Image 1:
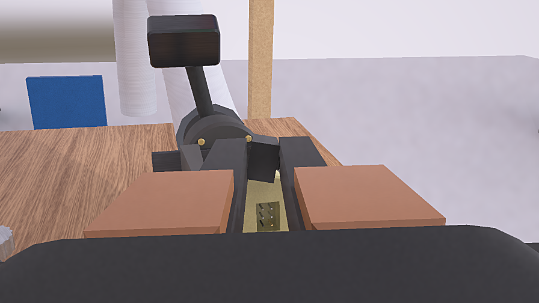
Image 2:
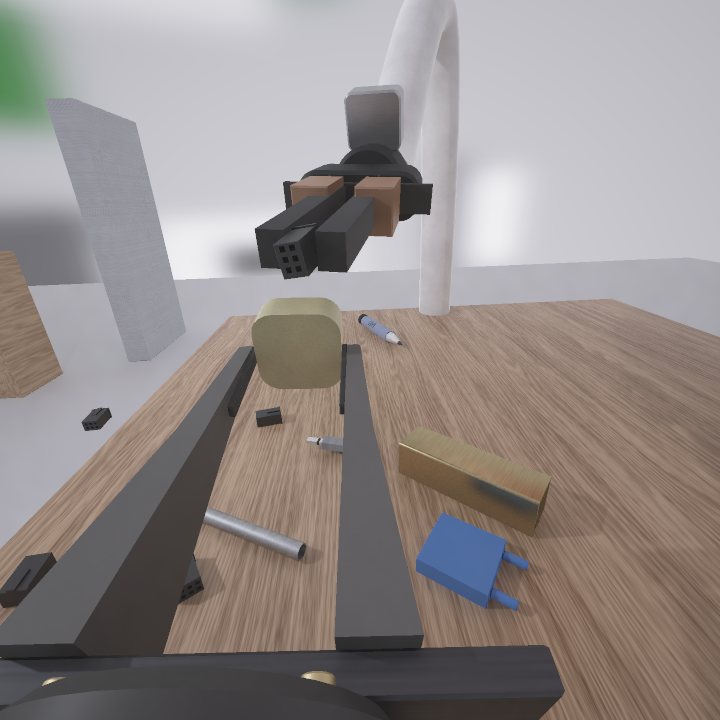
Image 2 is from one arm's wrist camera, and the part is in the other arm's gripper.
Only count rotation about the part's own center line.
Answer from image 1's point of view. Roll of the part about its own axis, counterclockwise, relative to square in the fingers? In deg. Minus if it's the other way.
-11

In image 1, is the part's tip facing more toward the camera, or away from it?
Away
